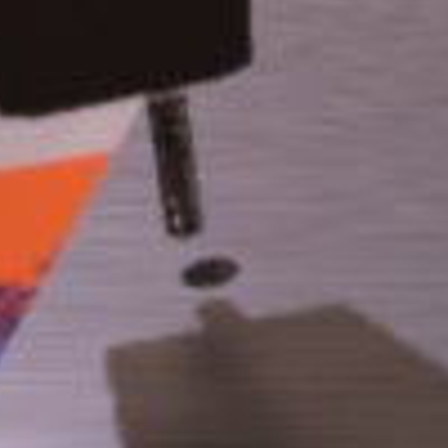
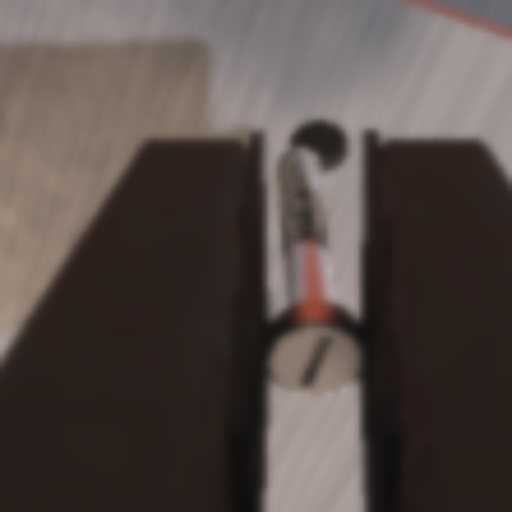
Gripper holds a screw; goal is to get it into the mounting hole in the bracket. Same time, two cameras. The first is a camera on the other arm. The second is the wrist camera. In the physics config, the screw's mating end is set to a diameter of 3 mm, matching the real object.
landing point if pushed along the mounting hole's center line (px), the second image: [296, 131]
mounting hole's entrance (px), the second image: [318, 146]
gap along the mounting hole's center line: 4.7 mm
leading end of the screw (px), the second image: [297, 165]
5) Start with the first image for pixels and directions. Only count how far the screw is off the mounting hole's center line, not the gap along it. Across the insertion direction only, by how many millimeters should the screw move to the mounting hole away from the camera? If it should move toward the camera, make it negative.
+1.6 mm
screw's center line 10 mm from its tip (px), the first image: [167, 104]
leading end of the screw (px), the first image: [184, 230]
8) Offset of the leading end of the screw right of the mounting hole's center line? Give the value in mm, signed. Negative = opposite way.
-1.2
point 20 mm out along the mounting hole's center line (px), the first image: [166, 27]
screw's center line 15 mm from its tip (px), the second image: [310, 301]
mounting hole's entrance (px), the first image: [210, 273]
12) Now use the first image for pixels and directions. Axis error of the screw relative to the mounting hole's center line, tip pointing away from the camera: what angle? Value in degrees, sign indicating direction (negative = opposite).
-2
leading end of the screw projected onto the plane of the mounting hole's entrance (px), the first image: [195, 287]
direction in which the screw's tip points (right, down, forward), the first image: [0.10, 0.90, 0.43]
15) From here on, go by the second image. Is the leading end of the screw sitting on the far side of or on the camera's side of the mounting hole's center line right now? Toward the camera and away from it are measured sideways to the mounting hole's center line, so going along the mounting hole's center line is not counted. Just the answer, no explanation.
camera's side
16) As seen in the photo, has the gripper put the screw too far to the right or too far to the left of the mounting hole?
It has put it too far to the left.
